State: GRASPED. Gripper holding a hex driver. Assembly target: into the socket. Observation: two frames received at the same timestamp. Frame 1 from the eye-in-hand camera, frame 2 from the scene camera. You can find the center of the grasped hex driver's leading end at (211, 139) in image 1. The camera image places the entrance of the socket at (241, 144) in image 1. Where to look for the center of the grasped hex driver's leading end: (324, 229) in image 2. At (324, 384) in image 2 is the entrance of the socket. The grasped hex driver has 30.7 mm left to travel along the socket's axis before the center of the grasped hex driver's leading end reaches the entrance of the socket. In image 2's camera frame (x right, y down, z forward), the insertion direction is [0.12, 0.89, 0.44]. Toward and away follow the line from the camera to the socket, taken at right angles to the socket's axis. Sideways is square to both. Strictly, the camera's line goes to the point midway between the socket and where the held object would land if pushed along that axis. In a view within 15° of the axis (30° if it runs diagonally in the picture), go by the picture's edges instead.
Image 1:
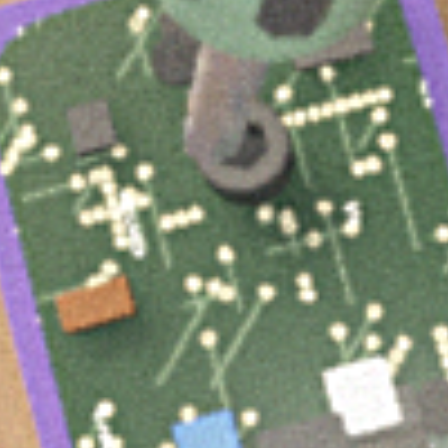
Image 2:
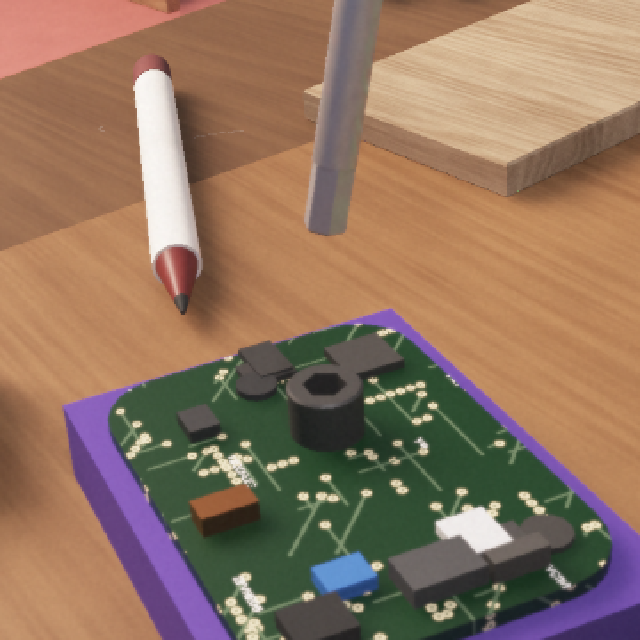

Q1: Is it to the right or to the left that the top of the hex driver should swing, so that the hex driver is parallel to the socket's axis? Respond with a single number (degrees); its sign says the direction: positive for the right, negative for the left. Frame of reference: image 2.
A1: -11
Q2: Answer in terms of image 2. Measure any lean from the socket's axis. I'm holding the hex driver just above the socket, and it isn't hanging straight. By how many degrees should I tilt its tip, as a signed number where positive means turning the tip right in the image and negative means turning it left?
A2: 11°
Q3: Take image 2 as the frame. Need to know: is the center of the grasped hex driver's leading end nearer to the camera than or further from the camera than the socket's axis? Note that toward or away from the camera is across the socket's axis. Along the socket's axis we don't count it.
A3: nearer
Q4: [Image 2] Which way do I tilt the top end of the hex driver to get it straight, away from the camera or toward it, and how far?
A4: Toward the camera, 5 degrees
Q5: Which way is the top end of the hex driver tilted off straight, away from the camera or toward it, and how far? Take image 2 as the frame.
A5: Away from the camera, 5 degrees
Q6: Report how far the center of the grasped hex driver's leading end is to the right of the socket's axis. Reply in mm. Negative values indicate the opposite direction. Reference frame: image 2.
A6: 1.5
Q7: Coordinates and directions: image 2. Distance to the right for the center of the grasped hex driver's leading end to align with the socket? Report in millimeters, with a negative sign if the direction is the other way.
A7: -1.5
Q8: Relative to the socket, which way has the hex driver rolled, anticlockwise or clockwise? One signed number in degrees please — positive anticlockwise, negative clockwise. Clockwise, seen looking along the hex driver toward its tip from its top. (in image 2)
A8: -16
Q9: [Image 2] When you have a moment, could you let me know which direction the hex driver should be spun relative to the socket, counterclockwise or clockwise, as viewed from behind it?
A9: Counterclockwise
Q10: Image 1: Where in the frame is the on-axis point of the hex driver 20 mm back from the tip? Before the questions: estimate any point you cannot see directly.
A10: (229, 73)
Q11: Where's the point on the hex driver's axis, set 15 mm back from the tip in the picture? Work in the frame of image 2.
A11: (339, 127)
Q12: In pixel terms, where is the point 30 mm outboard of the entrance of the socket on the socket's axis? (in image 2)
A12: (312, 210)
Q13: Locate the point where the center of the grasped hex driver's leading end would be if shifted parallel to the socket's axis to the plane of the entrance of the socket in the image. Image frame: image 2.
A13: (336, 411)
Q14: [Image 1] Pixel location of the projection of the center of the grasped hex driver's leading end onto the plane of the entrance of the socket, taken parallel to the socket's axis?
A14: (242, 205)
